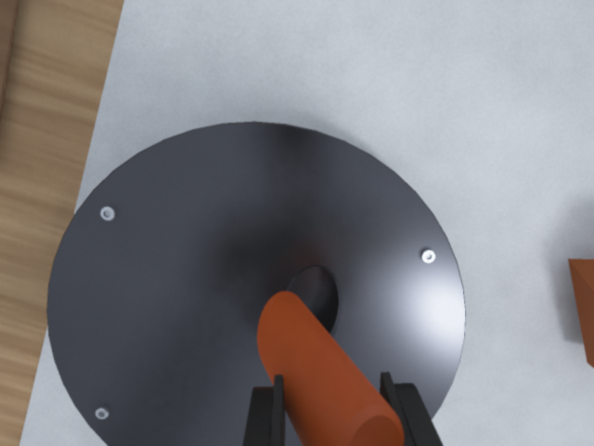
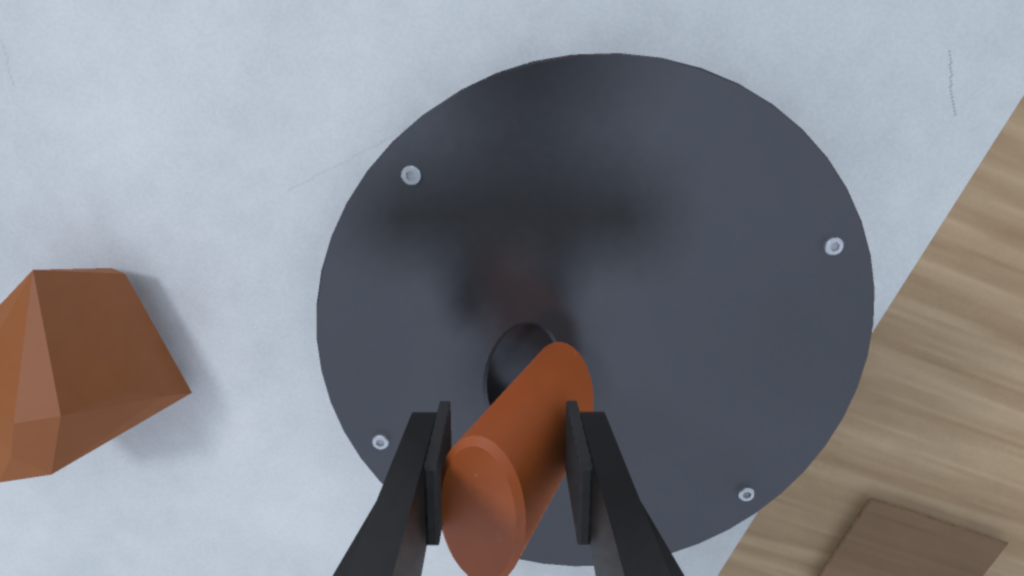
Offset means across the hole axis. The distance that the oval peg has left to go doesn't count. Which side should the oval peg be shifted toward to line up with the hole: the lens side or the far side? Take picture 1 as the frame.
the lens side
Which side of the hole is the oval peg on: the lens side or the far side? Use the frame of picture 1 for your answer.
the far side
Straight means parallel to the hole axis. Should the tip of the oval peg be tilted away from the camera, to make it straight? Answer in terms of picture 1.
Yes
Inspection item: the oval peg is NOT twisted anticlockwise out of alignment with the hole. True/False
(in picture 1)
False
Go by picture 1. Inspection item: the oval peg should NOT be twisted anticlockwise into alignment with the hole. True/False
True
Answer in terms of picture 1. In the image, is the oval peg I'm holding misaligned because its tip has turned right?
No
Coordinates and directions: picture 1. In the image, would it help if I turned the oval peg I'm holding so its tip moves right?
Yes
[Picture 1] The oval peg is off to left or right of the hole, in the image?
Left
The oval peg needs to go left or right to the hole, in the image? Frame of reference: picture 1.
Right
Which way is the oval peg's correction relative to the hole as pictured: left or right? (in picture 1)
Right
